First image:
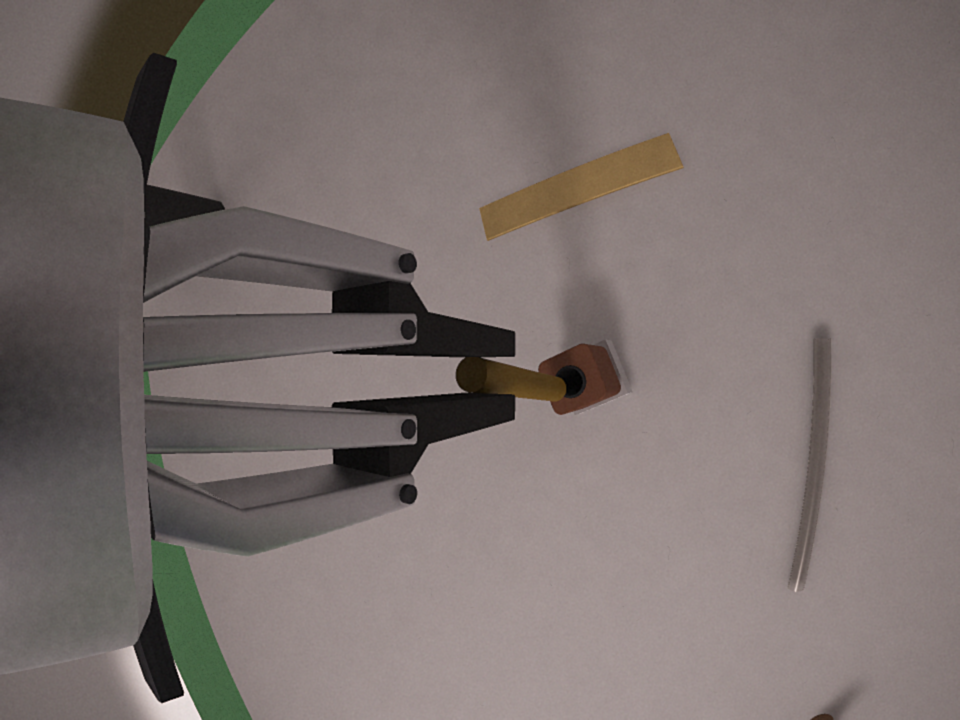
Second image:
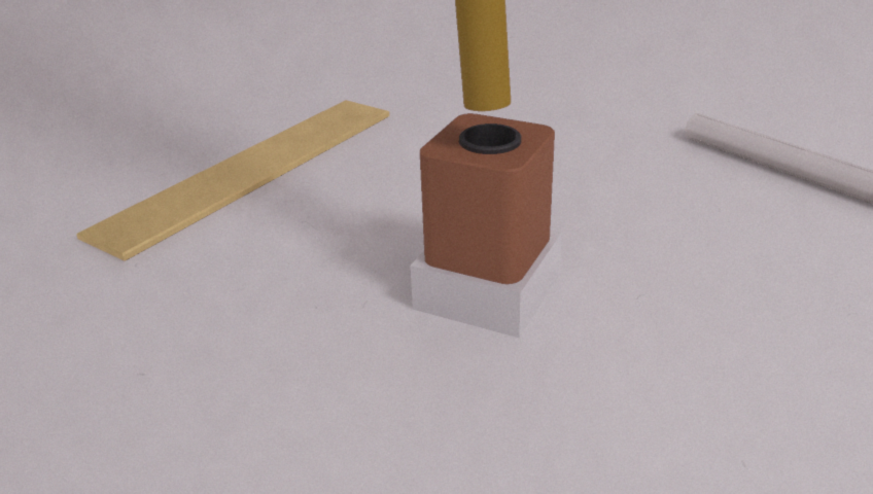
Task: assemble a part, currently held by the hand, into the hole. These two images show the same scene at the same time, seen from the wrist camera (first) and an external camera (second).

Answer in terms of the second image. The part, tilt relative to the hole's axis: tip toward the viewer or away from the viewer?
toward
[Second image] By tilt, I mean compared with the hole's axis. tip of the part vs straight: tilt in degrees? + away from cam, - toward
-5°
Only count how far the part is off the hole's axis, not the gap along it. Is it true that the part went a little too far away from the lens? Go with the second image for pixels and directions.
No
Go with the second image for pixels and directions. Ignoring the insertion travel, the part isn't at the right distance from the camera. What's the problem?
It's too close to the camera.
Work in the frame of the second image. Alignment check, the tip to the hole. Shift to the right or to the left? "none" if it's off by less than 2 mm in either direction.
none
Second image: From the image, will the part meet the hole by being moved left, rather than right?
No
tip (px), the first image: (554, 389)
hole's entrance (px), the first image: (569, 381)
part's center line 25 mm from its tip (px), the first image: (533, 385)
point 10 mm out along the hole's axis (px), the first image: (562, 382)
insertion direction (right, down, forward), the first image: [0.50, 0.00, 0.86]
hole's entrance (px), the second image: (490, 135)
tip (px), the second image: (487, 103)
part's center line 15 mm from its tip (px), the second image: (483, 42)
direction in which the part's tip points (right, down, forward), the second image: [0.10, 0.89, 0.45]
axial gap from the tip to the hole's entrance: 10.5 mm
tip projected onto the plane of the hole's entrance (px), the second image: (487, 143)
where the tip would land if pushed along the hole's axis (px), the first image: (562, 388)
